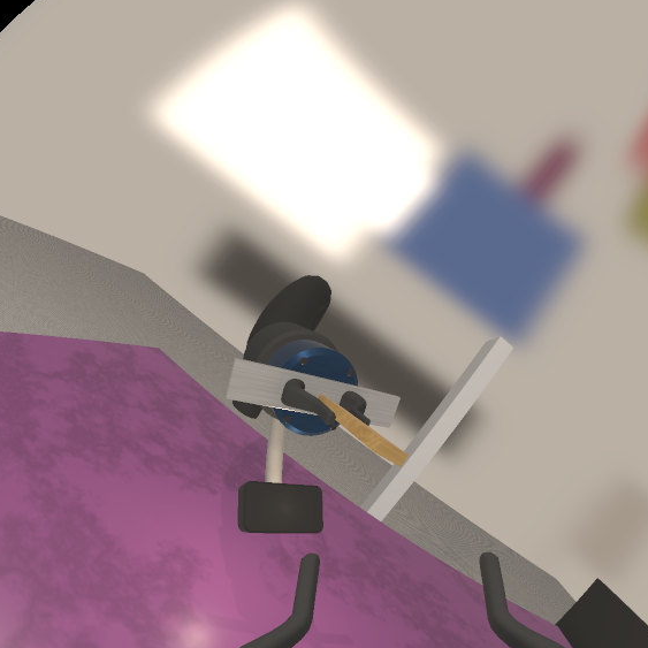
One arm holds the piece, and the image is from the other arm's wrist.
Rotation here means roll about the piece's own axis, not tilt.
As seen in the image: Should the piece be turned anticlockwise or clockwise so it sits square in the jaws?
anticlockwise
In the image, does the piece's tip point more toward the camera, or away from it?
toward
